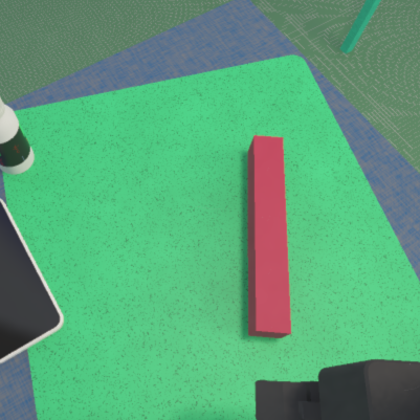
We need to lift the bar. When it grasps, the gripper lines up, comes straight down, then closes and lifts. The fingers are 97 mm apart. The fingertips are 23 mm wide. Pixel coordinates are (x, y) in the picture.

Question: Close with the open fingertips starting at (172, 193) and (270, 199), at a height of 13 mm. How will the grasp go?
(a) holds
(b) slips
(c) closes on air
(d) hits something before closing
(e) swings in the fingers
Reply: d
